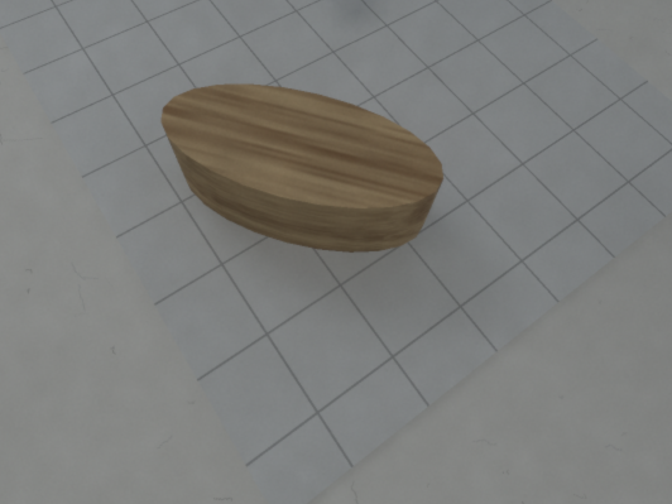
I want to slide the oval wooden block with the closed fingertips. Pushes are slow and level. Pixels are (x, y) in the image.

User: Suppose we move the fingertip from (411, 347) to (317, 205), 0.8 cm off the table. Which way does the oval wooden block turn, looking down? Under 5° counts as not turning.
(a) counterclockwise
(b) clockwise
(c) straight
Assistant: a
